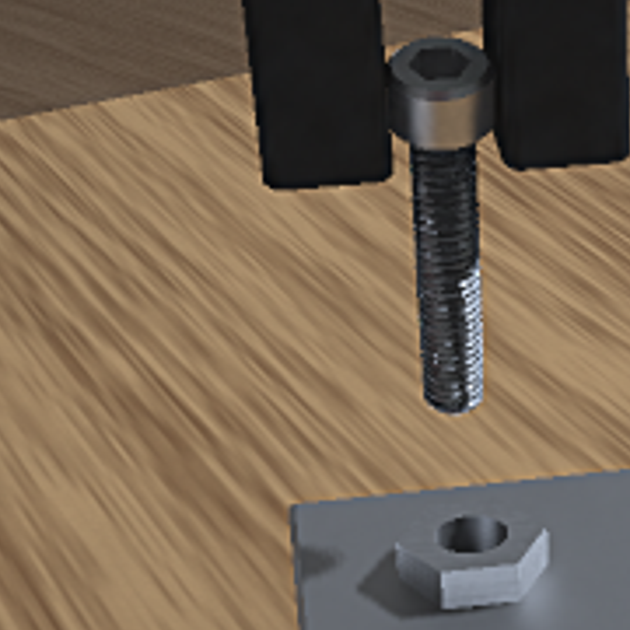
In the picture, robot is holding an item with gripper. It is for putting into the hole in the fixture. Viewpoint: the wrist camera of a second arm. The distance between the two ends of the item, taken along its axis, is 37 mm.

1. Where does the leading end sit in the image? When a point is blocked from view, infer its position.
[453, 395]

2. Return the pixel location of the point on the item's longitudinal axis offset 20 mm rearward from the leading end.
[446, 229]

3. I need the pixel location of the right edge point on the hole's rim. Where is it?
[508, 532]

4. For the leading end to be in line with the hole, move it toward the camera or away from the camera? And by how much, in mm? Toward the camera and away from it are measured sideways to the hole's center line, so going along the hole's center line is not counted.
Toward, 9 mm

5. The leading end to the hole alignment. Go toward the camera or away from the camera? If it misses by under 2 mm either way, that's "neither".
Toward

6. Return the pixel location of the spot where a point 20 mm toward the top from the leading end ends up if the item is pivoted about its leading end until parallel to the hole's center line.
[439, 200]

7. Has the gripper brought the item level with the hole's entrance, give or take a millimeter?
No

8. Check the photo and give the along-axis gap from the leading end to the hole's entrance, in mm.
11 mm

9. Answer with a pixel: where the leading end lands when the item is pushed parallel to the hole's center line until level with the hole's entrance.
[460, 490]

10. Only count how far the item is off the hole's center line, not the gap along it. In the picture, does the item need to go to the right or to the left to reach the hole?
It needs to go to the right.

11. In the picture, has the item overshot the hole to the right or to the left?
It has overshot to the left.

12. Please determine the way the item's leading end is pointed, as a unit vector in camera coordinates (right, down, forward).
[-0.02, 0.68, 0.74]

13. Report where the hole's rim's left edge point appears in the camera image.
[434, 536]

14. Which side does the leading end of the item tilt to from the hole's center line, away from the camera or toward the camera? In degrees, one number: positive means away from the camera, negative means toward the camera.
15

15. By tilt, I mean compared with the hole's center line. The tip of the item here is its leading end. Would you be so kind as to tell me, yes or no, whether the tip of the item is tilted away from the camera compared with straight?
Yes

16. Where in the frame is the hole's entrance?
[471, 534]

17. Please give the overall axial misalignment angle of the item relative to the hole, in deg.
15°
